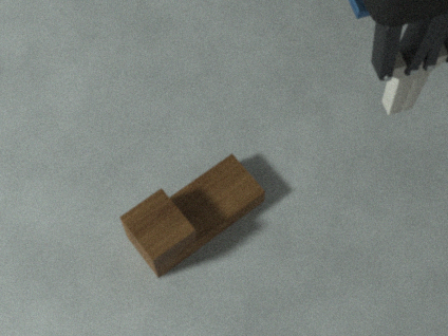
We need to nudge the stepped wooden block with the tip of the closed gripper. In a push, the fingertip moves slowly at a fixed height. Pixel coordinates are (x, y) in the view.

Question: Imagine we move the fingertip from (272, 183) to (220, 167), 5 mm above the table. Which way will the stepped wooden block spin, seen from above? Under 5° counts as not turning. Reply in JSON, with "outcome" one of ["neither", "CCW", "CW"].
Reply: {"outcome": "CCW"}
